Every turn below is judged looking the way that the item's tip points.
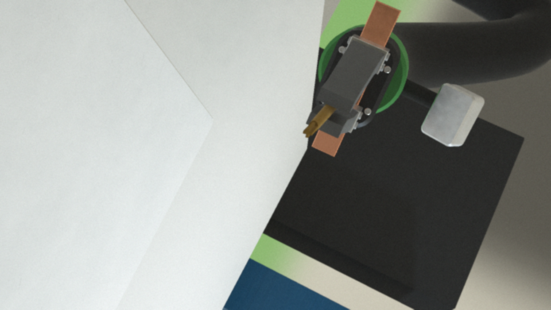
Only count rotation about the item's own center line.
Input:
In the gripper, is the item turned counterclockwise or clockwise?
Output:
Clockwise
